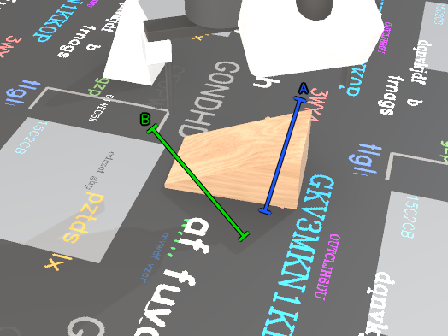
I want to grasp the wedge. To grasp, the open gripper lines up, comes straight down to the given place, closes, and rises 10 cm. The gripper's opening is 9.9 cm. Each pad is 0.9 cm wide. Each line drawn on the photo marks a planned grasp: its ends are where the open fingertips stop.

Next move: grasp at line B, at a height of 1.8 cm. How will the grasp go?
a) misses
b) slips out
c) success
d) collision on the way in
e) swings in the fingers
a
